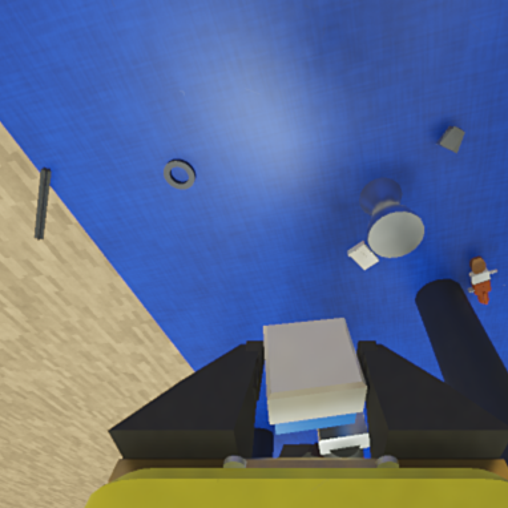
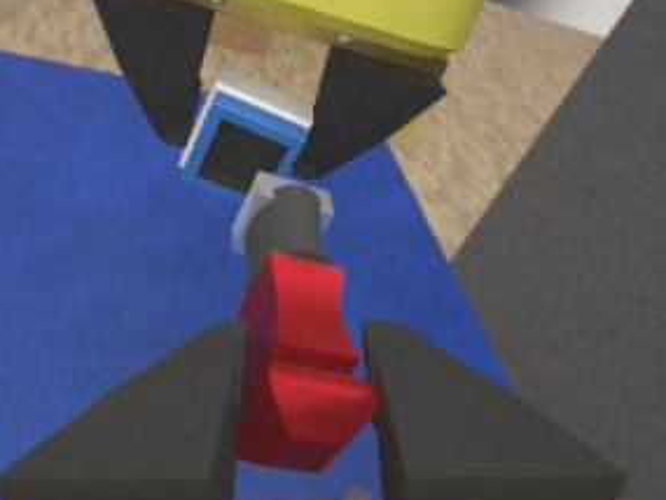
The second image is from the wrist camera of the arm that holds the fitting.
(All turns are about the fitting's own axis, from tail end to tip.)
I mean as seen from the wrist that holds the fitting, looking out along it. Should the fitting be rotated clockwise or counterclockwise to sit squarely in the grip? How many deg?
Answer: 24.2° counterclockwise

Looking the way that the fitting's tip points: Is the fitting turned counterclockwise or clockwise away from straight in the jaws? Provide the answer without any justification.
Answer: clockwise

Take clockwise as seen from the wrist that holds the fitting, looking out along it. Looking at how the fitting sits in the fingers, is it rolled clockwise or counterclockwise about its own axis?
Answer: clockwise

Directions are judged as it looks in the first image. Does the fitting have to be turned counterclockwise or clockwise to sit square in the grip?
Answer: clockwise
